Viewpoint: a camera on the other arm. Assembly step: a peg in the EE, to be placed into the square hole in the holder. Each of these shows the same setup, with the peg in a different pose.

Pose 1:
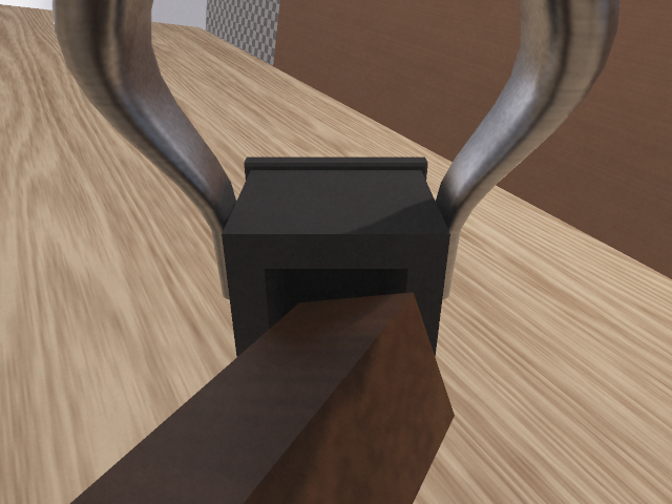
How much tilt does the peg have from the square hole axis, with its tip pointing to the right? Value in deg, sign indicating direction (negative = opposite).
30
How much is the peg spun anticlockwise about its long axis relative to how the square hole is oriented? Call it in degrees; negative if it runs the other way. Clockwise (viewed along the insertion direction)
23
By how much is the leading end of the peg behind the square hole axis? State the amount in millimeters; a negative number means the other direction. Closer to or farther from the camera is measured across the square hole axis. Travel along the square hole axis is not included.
-1.8
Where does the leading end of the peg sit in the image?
(373, 356)
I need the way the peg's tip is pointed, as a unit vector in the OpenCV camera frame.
[0.50, -0.41, 0.77]
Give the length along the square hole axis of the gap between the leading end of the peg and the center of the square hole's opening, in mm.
10.9 mm

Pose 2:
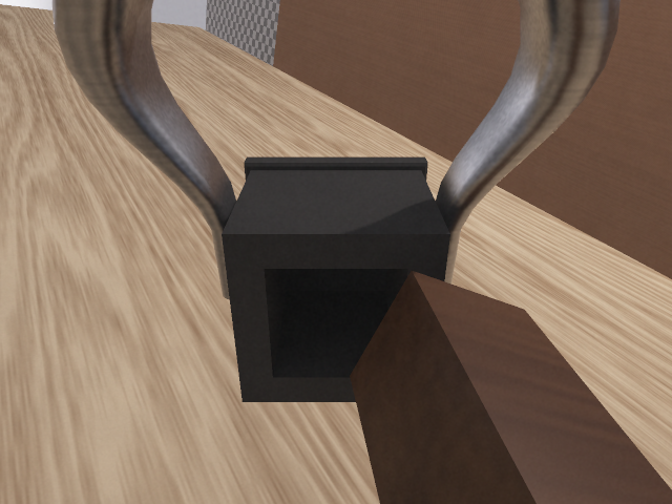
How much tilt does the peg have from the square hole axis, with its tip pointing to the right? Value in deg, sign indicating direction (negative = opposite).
-8
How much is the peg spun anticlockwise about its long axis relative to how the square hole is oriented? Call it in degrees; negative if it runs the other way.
-25
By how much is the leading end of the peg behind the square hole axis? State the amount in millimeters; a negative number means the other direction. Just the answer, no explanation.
-0.9
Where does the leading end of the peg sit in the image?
(436, 342)
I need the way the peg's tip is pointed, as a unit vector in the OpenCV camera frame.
[-0.14, -0.48, 0.87]
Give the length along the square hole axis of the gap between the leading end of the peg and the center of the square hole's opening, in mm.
9.0 mm

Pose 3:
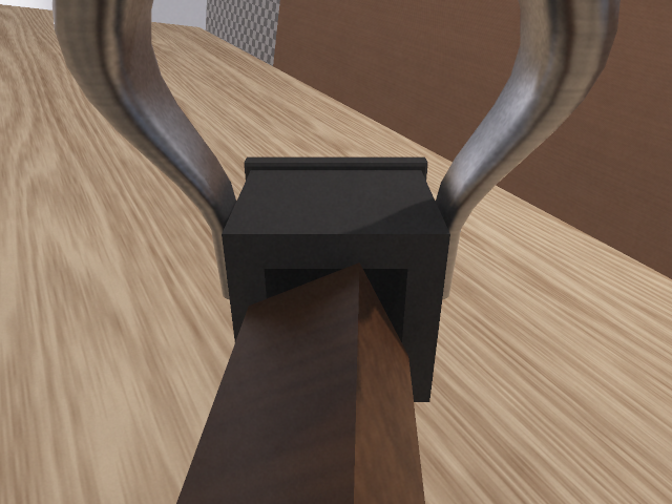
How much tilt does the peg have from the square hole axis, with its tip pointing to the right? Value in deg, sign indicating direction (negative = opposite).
3
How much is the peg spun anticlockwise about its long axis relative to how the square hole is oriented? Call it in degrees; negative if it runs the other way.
26
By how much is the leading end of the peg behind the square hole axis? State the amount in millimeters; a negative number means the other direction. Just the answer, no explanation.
0.0
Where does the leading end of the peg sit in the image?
(330, 331)
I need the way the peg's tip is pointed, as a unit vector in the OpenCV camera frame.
[0.05, -0.47, 0.88]
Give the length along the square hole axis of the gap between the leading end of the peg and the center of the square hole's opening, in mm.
1.3 mm

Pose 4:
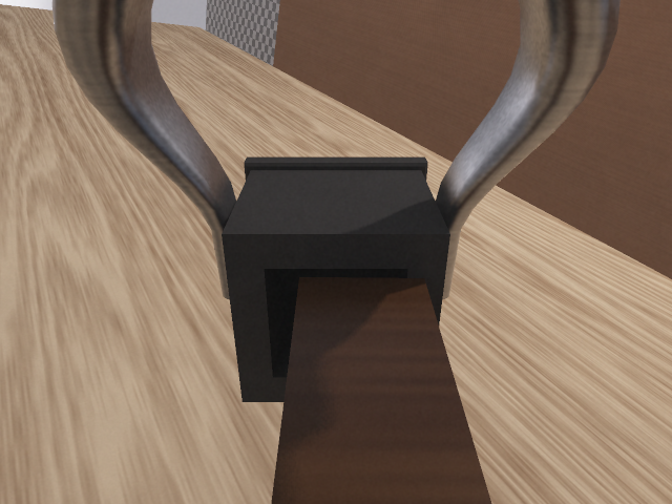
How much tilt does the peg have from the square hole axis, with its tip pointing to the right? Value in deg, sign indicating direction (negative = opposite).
0
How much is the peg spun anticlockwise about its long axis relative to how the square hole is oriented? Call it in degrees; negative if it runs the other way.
-1
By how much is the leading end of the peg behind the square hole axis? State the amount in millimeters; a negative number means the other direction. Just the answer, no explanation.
0.4
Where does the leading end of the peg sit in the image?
(359, 327)
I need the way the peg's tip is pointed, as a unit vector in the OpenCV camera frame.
[0.00, -0.48, 0.88]
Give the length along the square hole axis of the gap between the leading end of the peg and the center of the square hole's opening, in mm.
0.1 mm

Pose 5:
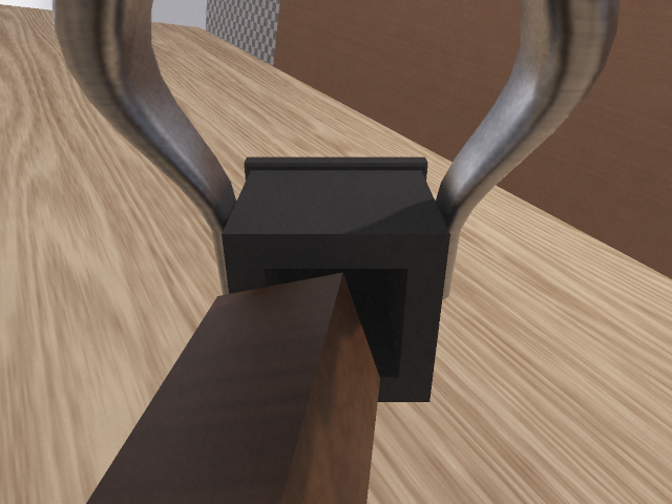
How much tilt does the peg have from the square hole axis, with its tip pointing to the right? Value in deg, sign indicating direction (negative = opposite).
9
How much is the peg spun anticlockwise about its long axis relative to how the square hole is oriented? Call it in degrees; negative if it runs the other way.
18
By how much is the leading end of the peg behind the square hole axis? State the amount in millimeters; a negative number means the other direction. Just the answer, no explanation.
-3.1
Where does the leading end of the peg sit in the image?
(300, 338)
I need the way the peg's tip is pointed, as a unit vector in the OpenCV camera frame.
[0.15, -0.49, 0.86]
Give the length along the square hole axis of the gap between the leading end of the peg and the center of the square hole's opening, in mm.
7.8 mm

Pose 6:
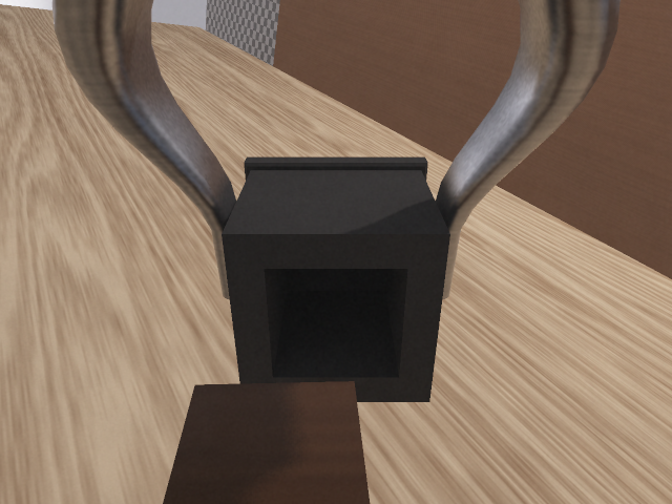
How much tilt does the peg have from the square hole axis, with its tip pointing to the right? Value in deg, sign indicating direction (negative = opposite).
-3
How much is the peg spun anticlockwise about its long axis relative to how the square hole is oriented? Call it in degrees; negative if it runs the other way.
-1
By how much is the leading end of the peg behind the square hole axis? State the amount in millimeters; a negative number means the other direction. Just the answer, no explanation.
4.1
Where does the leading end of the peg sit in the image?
(277, 438)
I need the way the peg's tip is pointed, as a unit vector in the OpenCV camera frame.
[-0.06, -0.48, 0.88]
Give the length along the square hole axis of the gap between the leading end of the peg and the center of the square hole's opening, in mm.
22.8 mm

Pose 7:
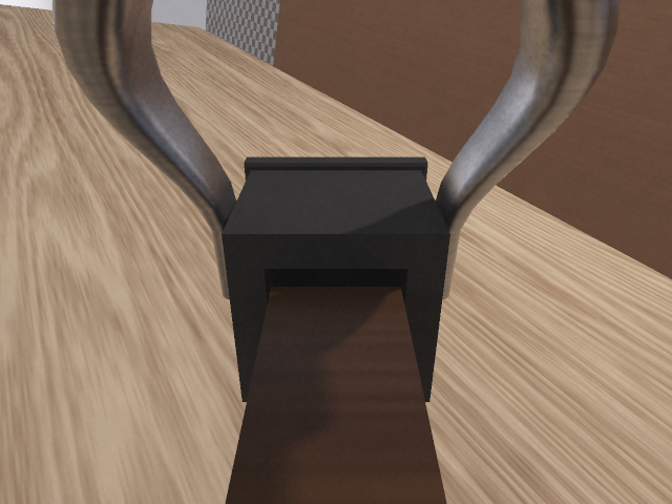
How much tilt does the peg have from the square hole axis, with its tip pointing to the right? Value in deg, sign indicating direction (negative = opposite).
0
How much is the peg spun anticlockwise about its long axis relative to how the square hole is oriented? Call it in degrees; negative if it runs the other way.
0
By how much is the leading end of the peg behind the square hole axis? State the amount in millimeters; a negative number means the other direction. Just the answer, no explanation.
0.0
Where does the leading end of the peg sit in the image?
(336, 337)
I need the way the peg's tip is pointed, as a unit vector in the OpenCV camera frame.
[0.00, -0.48, 0.88]
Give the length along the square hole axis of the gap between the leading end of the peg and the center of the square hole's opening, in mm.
3.3 mm

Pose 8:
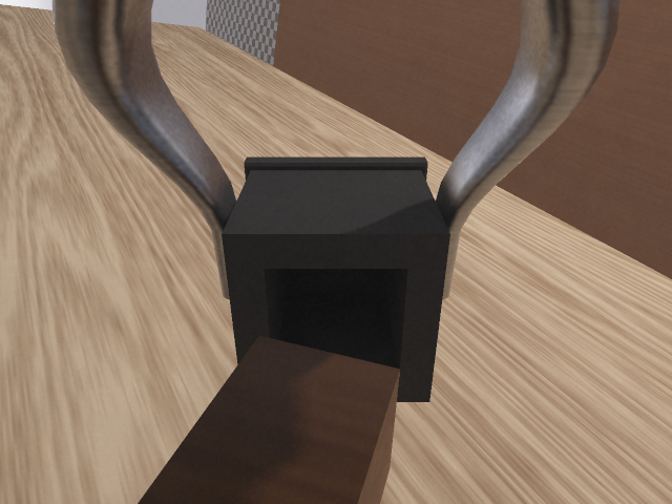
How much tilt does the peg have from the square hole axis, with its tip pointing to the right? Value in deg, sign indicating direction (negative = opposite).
19
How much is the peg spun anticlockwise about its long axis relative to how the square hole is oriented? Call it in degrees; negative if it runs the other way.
-1
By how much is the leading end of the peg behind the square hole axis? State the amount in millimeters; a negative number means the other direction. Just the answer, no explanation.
2.4
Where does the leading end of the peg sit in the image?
(326, 404)
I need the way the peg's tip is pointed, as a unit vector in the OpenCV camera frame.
[0.32, -0.48, 0.82]
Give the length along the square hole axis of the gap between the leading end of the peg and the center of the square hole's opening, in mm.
17.0 mm
